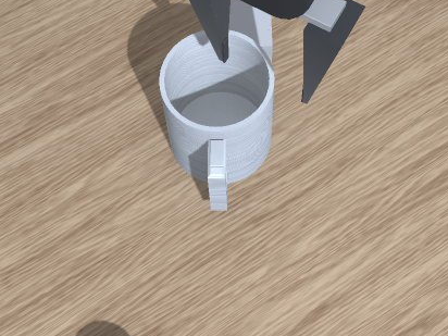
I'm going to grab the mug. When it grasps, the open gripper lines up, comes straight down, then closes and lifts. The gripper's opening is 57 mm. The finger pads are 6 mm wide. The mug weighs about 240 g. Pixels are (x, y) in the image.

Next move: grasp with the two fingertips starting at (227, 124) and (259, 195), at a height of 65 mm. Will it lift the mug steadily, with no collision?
Yes
